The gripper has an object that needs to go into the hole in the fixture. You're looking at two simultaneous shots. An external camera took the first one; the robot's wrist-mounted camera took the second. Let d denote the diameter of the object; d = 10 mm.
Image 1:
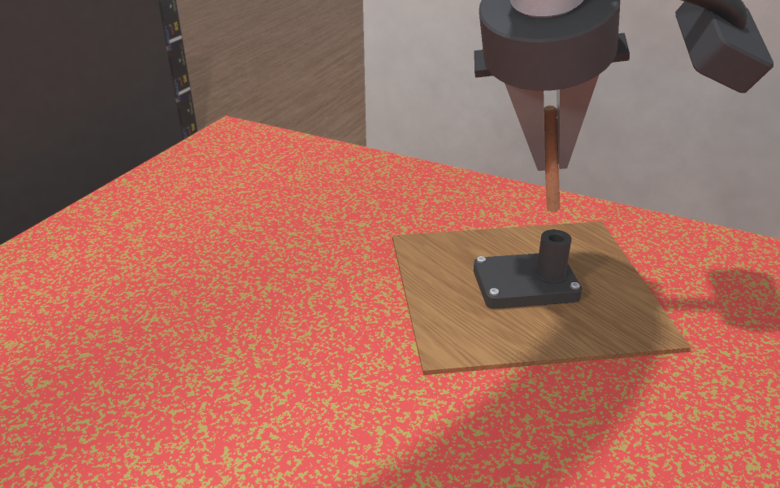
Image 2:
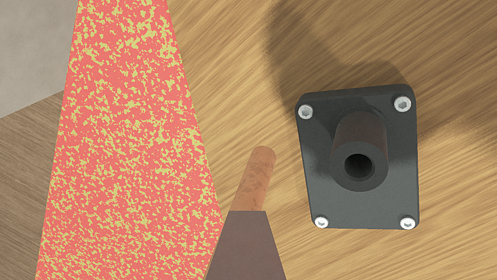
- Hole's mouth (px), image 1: x=556, y=237
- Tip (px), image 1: x=553, y=209
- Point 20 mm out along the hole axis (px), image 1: x=560, y=213
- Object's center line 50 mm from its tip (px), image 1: x=551, y=151
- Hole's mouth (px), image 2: x=357, y=167
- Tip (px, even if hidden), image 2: x=264, y=154
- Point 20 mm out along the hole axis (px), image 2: x=355, y=196
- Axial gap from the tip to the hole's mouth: 2.6 mm
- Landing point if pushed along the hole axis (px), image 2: x=266, y=151
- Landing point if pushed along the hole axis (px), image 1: x=553, y=212
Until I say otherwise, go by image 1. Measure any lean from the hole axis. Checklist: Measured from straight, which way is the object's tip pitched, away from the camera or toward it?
The tip is pitched 4.3° away from the camera.
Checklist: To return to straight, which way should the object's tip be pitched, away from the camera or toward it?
The tip should be pitched 4.3° toward the camera.
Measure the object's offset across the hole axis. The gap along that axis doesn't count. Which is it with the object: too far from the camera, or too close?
Too far from the camera, 35.3 mm.
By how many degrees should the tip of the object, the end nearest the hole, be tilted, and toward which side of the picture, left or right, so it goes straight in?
8.6° to the left
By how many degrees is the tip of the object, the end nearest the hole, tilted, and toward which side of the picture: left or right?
8.6° to the right
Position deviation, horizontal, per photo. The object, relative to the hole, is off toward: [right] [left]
Left
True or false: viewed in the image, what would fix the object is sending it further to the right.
True
